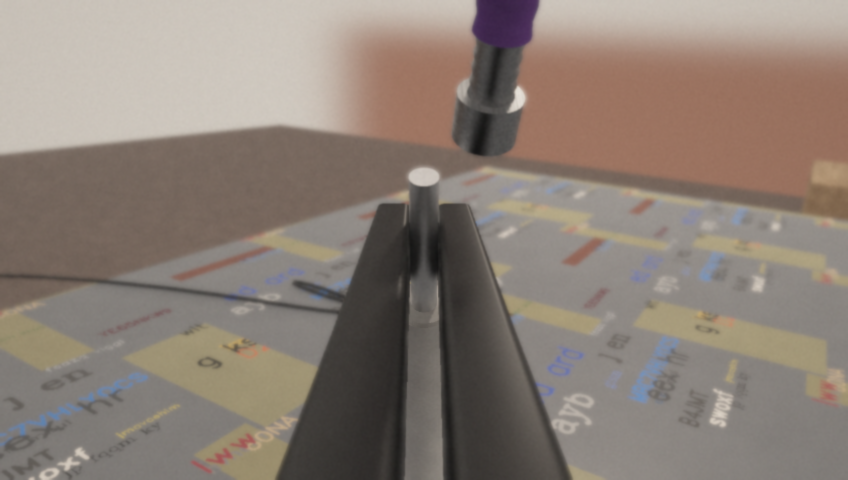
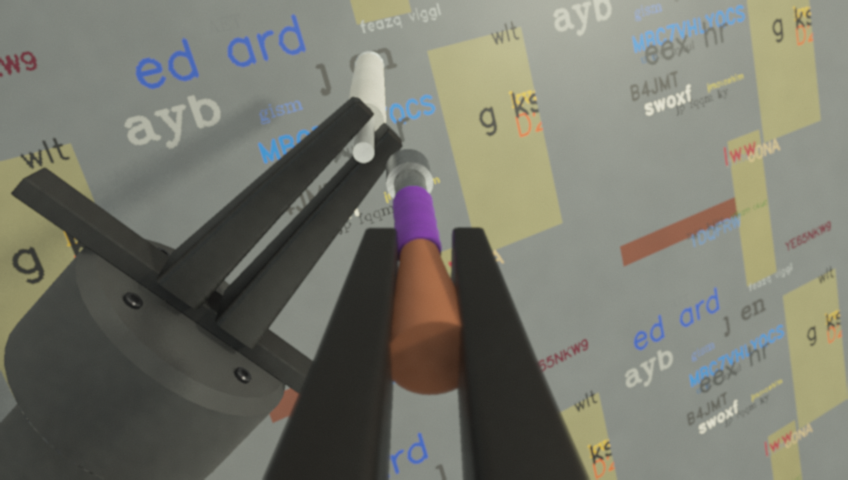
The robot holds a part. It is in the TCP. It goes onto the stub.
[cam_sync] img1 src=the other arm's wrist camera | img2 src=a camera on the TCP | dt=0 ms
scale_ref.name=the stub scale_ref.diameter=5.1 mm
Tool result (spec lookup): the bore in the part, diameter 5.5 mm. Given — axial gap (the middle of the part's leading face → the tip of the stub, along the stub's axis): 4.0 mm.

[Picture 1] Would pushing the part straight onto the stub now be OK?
Not yet. Swing the part's tail end 5° left and 3° to the far side, pivoting on its leading end. Shift the part 9.5 mm left and 5.9 mm to the near side. Then push it straight on.
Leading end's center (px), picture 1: [483, 137]
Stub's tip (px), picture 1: [424, 176]
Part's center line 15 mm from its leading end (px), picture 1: [497, 55]
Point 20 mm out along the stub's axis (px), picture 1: [424, 62]
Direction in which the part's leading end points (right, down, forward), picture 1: [-0.08, 0.69, 0.72]
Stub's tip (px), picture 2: [363, 152]
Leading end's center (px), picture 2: [407, 169]
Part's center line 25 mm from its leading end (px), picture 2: [414, 218]
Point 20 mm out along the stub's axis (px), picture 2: [361, 179]
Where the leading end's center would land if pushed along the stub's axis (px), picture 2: [407, 163]
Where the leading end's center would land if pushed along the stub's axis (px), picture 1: [481, 157]
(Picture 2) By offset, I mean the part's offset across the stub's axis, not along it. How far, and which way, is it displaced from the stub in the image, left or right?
10.7 mm right
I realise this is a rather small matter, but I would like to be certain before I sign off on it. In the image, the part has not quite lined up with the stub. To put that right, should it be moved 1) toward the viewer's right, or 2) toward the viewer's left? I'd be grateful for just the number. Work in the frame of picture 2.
2
